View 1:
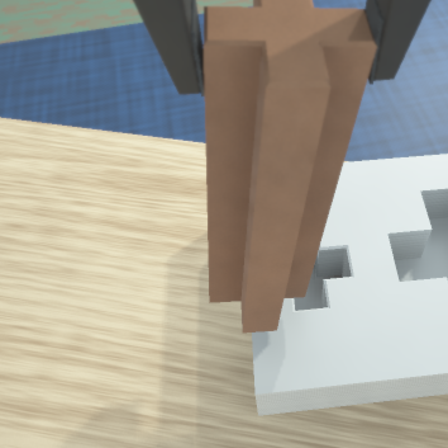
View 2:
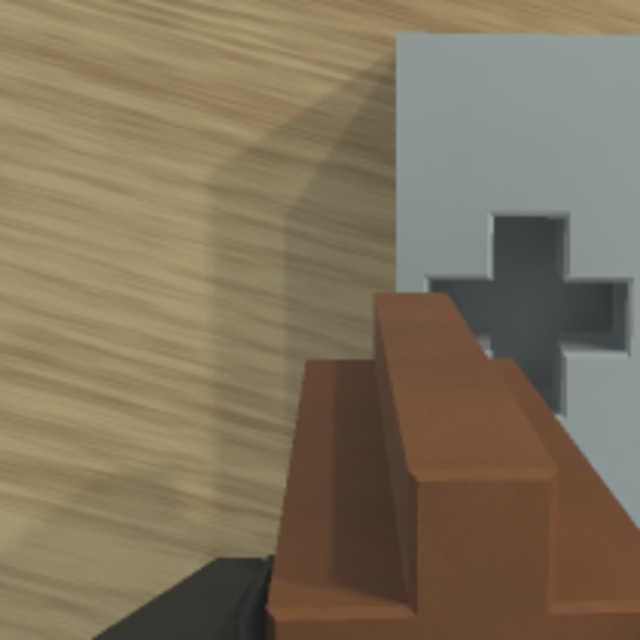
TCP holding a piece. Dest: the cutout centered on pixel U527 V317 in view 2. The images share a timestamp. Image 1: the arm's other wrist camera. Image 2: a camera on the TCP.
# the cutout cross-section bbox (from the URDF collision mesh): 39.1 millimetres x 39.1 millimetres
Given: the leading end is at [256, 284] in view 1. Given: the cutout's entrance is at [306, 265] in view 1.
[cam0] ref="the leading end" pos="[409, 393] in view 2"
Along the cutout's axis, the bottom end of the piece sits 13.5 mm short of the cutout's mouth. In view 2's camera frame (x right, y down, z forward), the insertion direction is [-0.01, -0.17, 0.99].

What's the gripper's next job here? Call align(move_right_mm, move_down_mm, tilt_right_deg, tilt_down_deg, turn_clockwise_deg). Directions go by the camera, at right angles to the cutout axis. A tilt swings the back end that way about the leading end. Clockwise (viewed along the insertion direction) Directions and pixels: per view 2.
align(22.6, -12.7, -5, 0, 0)

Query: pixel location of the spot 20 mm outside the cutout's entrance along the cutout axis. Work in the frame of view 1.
[307, 243]

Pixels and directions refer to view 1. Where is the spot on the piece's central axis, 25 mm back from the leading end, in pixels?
[260, 256]

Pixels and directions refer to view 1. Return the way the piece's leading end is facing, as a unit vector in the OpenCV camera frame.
[-0.10, 0.67, 0.73]

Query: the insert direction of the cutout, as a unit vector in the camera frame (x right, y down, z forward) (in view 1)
[-0.01, 0.67, 0.74]

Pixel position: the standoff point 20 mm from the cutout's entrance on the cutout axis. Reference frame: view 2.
[531, 331]

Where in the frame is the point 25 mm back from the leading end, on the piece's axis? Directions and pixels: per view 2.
[416, 421]

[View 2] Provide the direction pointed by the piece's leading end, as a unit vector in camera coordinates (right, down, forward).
[-0.10, -0.17, 0.98]

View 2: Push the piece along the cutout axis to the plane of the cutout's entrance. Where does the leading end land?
[412, 380]

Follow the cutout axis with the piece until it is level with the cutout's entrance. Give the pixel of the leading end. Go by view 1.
[257, 298]

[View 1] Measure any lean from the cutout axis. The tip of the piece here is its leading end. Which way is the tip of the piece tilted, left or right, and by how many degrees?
Left, 5 degrees

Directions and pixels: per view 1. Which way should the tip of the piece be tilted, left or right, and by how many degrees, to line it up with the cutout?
Right, 5 degrees
